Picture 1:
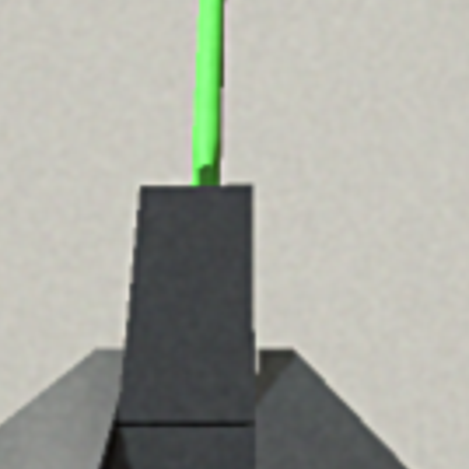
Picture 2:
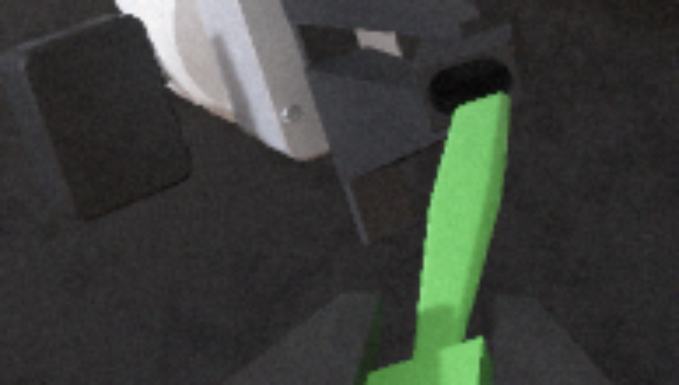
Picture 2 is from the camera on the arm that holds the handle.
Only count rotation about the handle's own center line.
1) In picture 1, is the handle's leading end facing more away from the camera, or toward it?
Toward
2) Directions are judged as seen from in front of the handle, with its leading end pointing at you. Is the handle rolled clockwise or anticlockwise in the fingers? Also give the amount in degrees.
Clockwise, 21 degrees
